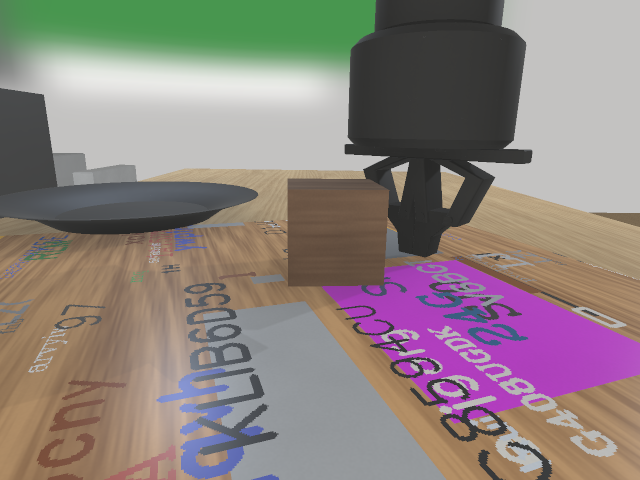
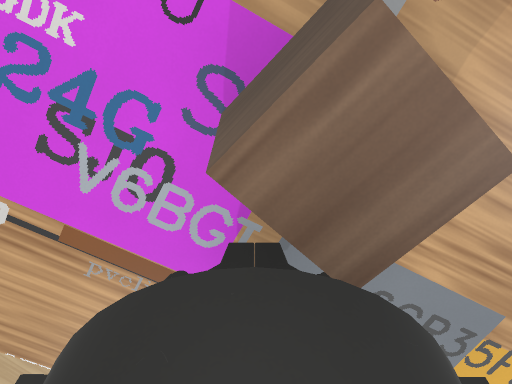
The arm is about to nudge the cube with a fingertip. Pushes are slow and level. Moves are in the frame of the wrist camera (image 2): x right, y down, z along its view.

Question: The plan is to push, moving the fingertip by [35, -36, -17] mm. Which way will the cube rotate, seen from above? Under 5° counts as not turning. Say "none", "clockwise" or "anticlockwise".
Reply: anticlockwise

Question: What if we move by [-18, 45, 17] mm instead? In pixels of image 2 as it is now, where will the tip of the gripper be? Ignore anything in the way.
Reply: [204, 374]

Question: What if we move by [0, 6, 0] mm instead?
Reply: [254, 276]
